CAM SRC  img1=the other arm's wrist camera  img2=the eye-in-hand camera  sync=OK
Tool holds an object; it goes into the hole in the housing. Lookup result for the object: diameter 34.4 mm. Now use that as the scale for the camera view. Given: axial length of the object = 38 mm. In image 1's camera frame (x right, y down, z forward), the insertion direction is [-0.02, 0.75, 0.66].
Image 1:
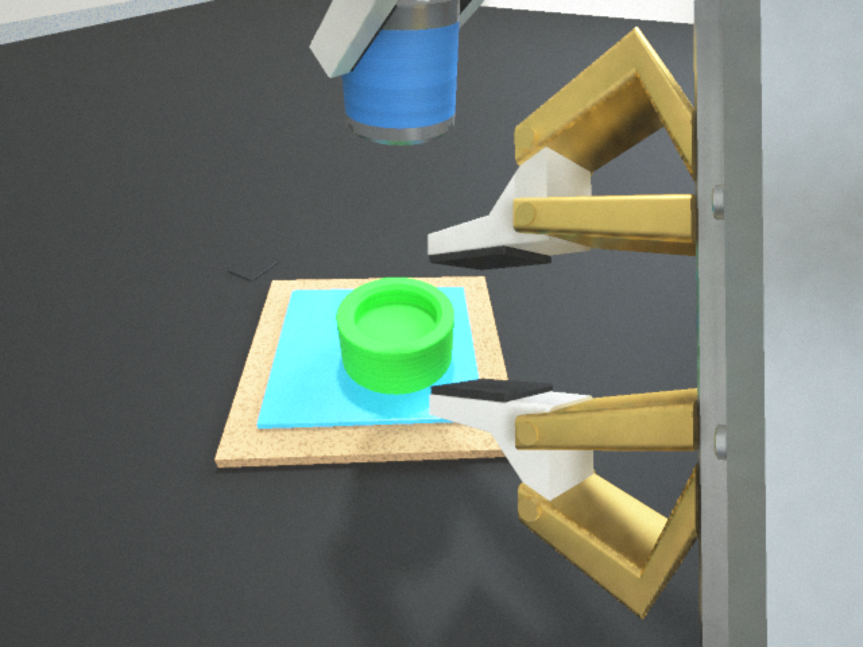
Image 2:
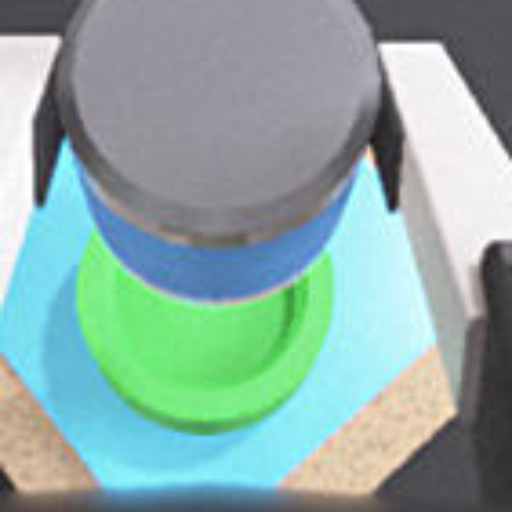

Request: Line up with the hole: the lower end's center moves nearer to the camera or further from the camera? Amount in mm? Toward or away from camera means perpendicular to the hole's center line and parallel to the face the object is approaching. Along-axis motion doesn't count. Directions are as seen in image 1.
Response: 1.6 mm further
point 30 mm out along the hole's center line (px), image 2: (206, 245)
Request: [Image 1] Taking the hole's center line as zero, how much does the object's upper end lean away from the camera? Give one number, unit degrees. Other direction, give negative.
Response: 0.0
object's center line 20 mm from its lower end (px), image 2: (217, 128)
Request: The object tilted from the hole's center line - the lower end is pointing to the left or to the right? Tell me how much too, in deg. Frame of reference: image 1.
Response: 0.0 degrees
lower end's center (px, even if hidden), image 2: (216, 181)
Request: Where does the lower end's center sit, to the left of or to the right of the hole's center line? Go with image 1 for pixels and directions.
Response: right
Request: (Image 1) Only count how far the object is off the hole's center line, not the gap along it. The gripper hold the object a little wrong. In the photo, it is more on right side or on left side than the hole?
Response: Right side
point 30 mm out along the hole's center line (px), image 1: (393, 252)
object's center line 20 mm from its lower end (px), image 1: (399, 58)
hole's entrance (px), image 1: (395, 311)
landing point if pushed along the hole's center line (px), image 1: (405, 313)
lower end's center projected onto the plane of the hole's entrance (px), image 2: (214, 307)
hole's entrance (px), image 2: (206, 285)
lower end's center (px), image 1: (400, 127)
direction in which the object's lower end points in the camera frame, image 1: [-0.02, 0.75, 0.66]
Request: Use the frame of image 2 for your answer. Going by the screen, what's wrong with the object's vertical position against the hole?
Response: It's low
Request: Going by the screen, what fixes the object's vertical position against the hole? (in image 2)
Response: Bring it higher
